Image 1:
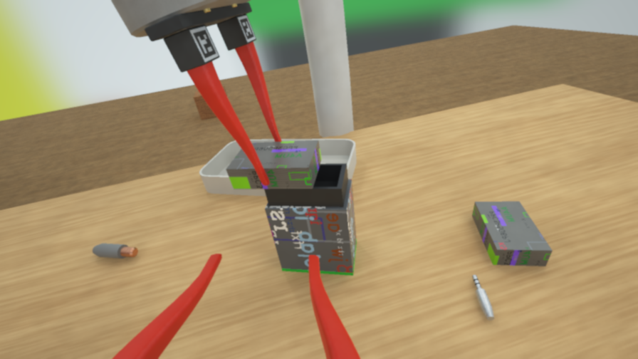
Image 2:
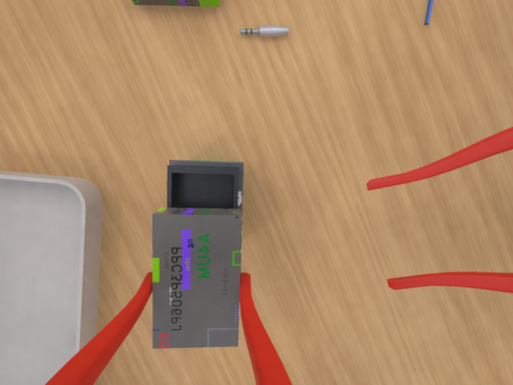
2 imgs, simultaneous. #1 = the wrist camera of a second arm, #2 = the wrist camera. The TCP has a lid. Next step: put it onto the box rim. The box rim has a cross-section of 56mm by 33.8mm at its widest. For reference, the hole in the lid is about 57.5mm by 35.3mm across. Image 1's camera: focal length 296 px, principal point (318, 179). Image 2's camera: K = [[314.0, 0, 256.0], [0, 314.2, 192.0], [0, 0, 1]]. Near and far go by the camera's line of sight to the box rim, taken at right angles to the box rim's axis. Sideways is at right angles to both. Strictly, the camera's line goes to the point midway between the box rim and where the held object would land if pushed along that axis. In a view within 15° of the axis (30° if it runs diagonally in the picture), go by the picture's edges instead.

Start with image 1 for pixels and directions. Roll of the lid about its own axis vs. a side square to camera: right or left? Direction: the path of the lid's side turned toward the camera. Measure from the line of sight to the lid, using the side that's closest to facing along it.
Left

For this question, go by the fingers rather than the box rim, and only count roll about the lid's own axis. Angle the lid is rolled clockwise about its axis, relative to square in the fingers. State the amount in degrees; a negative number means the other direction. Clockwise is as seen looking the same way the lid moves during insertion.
0

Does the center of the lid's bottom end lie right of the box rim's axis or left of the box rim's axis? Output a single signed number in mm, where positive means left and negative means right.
20.0

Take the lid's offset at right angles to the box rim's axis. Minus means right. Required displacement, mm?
-20.0 mm

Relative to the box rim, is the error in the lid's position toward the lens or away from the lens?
Away from the lens

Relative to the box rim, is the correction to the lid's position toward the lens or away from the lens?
Toward the lens

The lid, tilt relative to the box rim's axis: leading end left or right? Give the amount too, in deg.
Right, 1°

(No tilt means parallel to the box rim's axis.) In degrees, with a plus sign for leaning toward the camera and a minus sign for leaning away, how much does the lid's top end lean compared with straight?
+2°

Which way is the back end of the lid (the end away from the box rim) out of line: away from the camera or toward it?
Toward it
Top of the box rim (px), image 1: (306, 175)
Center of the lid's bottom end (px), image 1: (279, 174)
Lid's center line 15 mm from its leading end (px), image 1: (274, 157)
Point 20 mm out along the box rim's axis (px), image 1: (302, 151)
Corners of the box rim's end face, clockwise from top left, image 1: (277, 164), (346, 163), (341, 188), (264, 188)
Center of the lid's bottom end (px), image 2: (200, 268)
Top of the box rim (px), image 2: (202, 224)
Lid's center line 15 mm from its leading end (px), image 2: (197, 280)
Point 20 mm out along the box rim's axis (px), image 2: (196, 234)
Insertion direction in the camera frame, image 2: [-0.05, -0.10, 0.99]
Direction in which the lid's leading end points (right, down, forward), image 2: [-0.09, -0.11, 0.99]
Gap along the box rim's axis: 1.2 mm
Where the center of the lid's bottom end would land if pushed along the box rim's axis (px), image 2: (200, 267)
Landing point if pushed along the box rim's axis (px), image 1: (279, 175)
